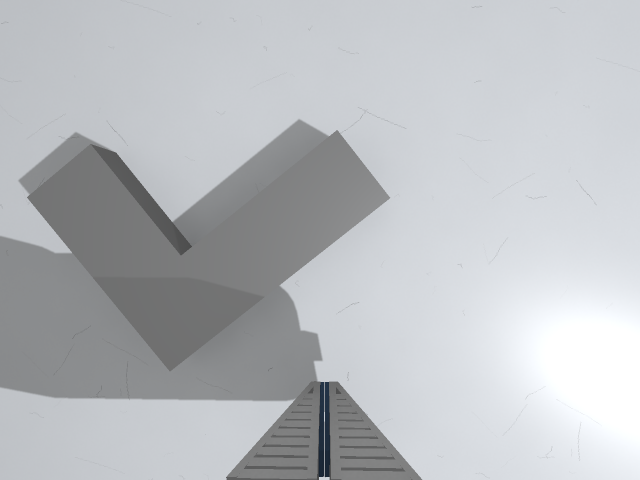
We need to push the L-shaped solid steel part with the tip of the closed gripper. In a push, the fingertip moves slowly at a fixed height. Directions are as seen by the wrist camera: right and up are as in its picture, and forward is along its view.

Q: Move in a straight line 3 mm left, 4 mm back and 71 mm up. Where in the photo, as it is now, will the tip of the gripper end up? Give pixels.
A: (315, 203)

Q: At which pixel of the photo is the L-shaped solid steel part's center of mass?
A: (209, 243)

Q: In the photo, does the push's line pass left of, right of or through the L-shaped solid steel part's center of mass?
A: Right of it

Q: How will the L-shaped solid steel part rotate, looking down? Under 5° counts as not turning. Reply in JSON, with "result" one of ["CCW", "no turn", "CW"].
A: {"result": "CCW"}

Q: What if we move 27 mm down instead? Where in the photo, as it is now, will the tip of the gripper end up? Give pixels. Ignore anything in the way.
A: (324, 465)

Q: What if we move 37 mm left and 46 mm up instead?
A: (225, 271)

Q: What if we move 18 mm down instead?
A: (324, 442)

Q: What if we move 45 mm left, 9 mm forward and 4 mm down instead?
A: (212, 393)
